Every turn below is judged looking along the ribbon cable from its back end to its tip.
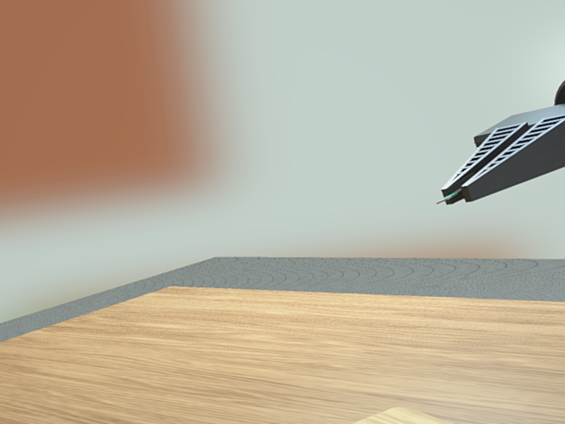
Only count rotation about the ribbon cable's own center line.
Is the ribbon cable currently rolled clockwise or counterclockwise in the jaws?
Clockwise
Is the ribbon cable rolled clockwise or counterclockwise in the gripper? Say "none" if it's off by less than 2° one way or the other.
Clockwise
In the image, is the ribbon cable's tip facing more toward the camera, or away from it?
Toward
